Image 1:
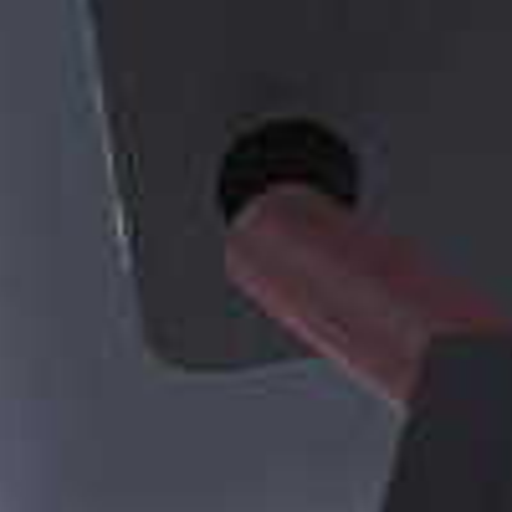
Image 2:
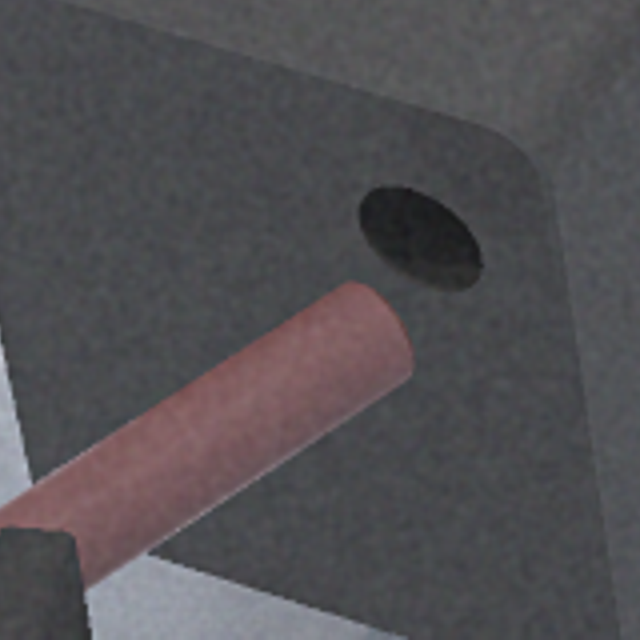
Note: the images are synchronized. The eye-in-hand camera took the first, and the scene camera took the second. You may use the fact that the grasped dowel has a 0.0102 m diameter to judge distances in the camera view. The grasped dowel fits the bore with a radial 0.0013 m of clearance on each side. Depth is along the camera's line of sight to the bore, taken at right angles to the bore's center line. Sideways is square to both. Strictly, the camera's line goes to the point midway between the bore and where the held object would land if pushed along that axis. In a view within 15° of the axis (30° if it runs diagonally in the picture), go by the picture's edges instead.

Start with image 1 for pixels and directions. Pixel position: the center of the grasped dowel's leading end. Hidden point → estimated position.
[277, 239]
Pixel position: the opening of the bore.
[289, 185]
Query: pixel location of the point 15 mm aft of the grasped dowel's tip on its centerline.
[368, 303]
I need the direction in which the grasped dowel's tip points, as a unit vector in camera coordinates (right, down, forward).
[-0.63, -0.31, 0.71]
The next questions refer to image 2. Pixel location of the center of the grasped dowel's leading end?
[382, 327]
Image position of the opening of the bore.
[420, 239]
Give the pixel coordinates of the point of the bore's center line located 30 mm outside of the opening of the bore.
[248, 470]
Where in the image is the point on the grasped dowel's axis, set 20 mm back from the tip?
[201, 445]
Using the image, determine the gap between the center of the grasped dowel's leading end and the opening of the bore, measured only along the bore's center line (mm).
11
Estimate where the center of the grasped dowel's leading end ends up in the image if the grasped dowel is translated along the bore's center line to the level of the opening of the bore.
[442, 246]
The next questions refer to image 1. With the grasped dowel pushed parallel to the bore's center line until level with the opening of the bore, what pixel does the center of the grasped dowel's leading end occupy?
[263, 189]
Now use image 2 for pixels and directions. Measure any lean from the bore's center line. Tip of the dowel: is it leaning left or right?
Right.
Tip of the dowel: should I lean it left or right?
Left.
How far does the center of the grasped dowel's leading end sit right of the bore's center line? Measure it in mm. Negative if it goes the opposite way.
2
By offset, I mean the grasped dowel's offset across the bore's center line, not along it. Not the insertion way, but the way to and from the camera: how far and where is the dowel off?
1 mm too close to the camera
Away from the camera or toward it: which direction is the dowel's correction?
Away from the camera.
